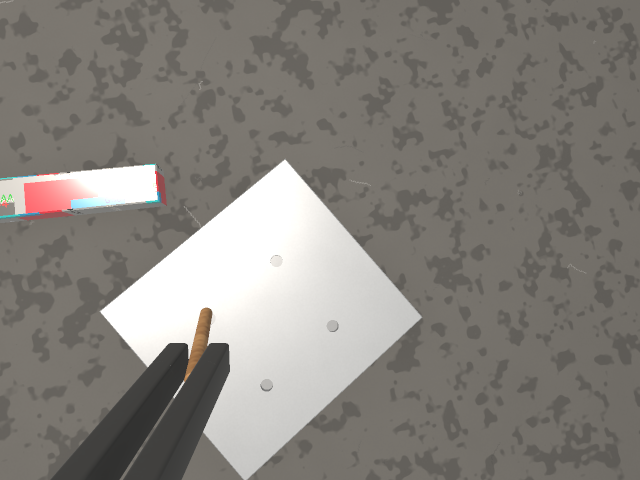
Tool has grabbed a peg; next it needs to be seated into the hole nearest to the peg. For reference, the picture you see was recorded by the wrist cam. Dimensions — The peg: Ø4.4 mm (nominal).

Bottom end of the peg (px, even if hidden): (206, 312)
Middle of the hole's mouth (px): (209, 318)
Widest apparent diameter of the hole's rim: 13 px
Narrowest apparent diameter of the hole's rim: 12 px
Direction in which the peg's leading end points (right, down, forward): [-0.18, -0.19, 0.96]
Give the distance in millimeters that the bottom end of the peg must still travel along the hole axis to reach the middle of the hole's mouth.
Unclear when looking along the axis: roughly 2 to 21 mm. A side view would settle it.
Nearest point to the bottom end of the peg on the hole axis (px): (206, 319)
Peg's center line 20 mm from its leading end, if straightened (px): (195, 317)
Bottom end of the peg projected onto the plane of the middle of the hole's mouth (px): (208, 311)
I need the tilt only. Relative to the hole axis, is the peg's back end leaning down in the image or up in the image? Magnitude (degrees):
16 deg down
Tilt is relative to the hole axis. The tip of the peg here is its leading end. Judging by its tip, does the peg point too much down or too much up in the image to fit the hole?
up
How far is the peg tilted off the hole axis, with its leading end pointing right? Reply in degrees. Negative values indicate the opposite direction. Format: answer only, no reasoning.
-6
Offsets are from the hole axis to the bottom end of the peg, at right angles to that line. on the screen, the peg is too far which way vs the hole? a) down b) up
b
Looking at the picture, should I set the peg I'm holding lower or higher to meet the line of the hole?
lower
